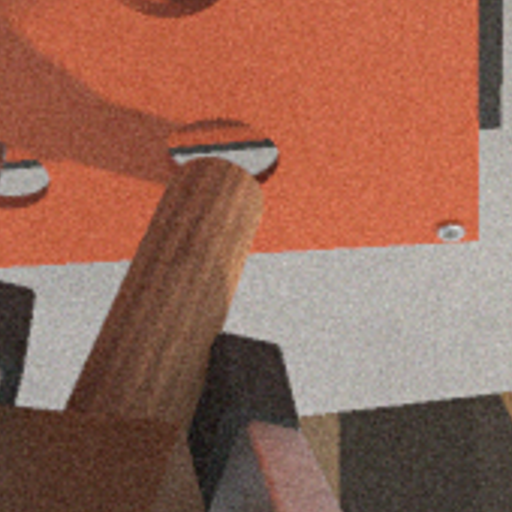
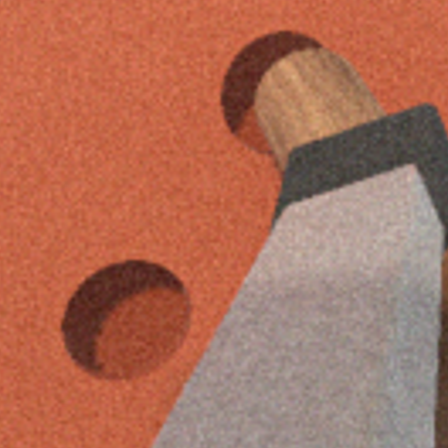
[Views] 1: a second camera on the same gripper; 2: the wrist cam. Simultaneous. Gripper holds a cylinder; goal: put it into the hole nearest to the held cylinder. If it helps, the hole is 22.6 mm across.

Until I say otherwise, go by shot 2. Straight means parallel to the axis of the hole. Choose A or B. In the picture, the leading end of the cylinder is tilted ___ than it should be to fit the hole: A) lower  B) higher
B
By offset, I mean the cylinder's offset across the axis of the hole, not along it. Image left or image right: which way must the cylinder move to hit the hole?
Image left
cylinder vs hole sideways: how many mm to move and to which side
1.8 mm, left
